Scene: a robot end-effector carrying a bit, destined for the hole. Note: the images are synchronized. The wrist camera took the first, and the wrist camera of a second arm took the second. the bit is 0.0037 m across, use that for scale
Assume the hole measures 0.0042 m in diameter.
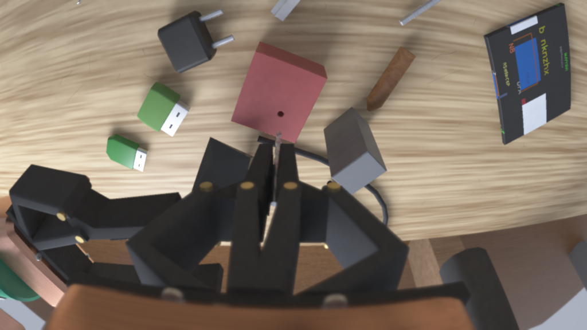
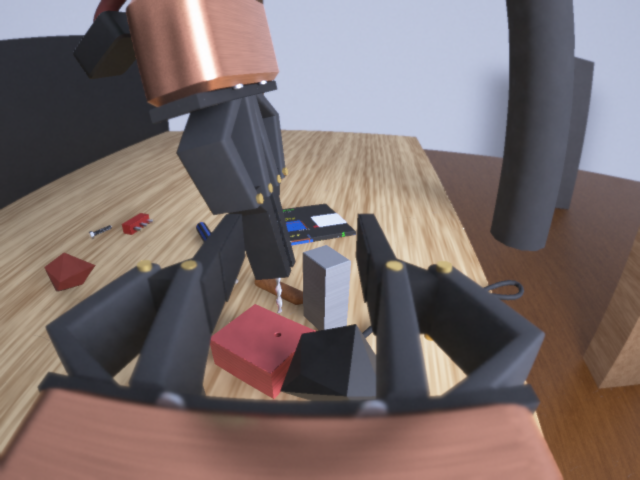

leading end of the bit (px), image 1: [279, 132]
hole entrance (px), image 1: [280, 114]
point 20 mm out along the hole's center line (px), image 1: [279, 129]
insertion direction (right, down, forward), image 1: [0.00, -0.61, 0.79]
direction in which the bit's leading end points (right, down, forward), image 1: [0.00, -0.61, 0.79]
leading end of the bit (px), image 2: [279, 311]
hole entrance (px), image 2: [277, 334]
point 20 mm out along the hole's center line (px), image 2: [276, 310]
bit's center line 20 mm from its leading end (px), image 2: [277, 285]
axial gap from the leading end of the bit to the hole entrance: 19.5 mm
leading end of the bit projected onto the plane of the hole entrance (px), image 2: [281, 335]
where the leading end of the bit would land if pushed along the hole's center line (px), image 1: [280, 117]

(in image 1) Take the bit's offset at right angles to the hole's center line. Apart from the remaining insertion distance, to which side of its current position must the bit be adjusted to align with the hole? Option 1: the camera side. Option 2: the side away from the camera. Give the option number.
1

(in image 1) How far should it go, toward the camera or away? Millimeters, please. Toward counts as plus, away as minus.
+2.3 mm

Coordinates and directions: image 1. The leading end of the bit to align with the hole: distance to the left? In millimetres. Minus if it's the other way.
0.0

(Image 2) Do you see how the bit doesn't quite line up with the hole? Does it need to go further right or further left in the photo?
It needs to go further left.
